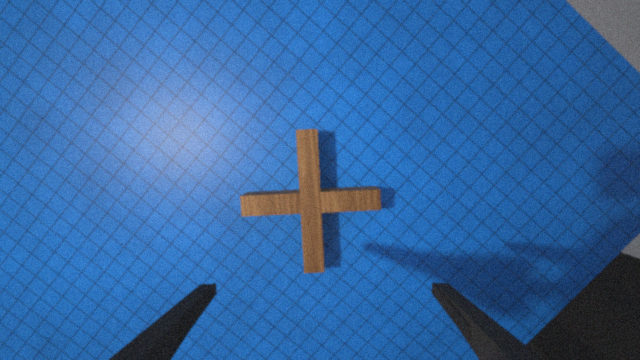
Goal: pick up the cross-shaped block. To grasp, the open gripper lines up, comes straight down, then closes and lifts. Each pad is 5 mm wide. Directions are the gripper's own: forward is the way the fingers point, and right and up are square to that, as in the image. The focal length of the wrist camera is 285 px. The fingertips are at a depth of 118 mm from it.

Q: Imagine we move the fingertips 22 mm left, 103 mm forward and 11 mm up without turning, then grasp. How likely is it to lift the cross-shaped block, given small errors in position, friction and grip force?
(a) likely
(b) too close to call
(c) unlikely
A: b

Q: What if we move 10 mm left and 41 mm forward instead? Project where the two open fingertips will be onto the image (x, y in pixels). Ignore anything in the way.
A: (225, 252) and (384, 251)

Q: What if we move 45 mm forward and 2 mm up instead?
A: (245, 246) and (401, 245)

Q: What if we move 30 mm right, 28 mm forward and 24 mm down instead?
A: (296, 306) and (467, 306)

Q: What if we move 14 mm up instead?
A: (215, 255) and (432, 254)
